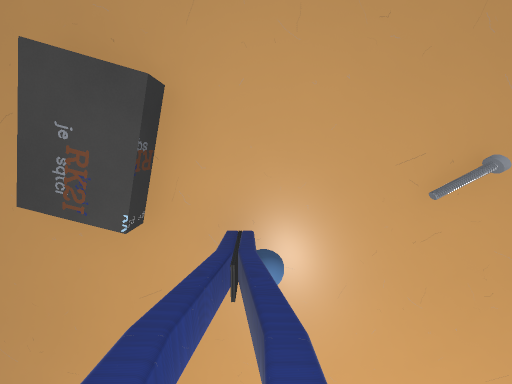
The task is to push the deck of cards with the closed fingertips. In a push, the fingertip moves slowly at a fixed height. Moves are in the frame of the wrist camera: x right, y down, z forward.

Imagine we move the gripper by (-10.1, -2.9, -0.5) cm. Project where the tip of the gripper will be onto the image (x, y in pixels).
(83, 201)

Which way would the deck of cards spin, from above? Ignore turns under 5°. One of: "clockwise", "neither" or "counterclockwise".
clockwise

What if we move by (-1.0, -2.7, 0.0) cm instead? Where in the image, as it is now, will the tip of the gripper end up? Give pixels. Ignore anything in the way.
(224, 203)
